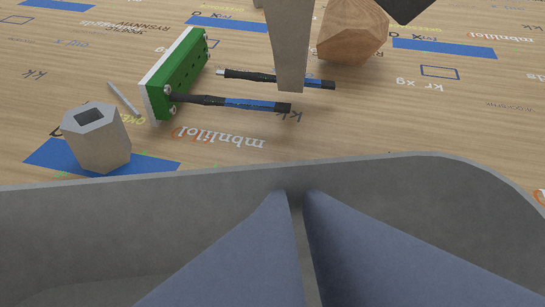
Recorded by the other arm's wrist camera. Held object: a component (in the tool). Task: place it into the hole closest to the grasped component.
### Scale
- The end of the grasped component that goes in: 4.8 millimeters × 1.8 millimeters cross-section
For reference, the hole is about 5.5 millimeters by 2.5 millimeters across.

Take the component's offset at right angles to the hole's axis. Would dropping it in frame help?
Yes

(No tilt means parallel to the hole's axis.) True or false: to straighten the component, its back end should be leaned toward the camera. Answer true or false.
true

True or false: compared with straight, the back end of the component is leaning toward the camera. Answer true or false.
false

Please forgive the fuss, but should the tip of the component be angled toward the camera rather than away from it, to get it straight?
No
